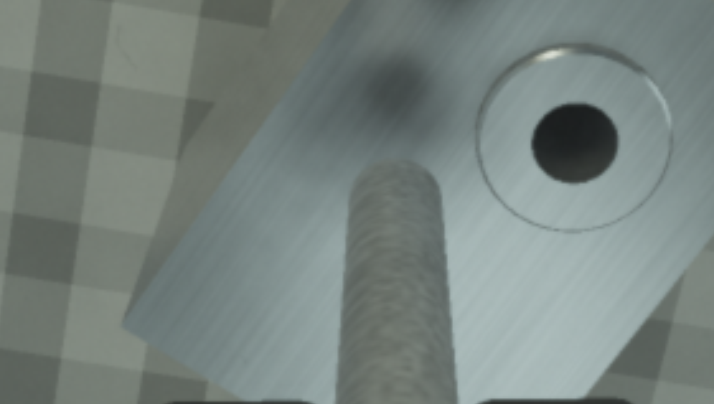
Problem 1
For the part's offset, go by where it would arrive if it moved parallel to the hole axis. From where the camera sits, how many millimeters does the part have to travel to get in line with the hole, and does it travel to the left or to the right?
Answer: 16.2 mm, to the right
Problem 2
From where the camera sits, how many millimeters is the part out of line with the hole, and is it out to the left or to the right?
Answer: 16.2 mm, to the left
